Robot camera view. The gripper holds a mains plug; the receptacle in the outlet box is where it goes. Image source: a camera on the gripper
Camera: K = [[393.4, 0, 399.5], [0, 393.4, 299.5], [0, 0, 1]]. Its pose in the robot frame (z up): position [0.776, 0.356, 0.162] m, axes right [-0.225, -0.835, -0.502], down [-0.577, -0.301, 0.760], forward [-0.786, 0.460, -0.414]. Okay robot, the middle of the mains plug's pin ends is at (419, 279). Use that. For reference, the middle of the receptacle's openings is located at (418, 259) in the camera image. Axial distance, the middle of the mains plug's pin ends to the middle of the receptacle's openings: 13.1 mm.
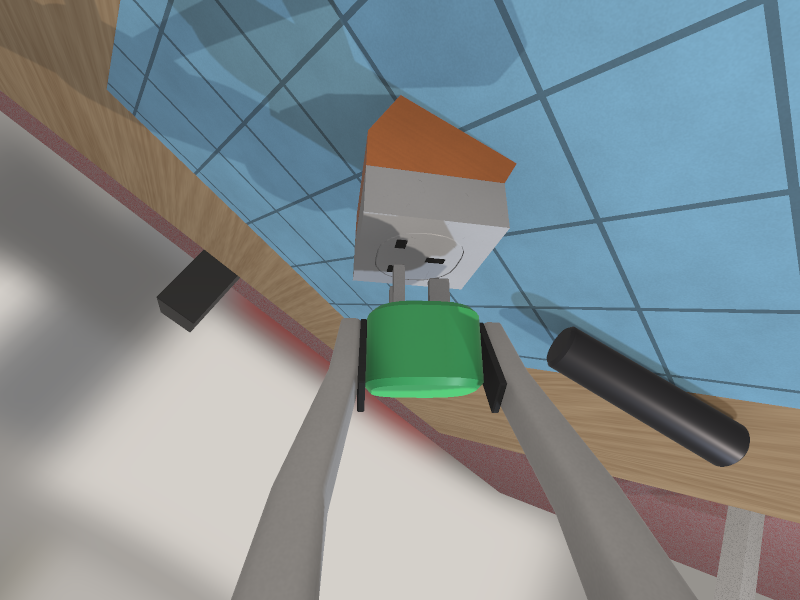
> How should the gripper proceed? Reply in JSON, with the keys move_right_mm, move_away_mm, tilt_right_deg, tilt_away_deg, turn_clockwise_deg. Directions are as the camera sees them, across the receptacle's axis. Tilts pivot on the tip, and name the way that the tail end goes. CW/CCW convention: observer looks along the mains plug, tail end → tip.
{"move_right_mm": -0.6, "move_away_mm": 7.4, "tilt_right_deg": -1, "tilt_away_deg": -3, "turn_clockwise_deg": 5}

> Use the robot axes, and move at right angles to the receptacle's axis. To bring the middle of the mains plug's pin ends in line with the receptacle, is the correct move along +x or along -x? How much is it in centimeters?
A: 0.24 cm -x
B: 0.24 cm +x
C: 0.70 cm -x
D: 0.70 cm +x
C

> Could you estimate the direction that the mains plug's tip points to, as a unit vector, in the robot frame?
[0.28, 0.44, -0.85]

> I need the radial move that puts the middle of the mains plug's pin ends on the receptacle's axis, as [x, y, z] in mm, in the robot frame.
[-7.0, 2.5, -0.6]

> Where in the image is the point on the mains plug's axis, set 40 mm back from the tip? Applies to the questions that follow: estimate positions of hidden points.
(421, 379)

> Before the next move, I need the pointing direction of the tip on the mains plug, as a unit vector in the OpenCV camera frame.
[0.00, -0.94, 0.34]

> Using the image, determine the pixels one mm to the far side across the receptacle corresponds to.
1.1

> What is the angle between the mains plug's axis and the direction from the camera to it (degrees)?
67°

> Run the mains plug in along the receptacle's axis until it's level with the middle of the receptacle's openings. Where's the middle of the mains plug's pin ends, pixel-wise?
(419, 250)

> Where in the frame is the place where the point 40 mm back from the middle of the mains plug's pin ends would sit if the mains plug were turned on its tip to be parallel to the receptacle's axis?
(420, 378)
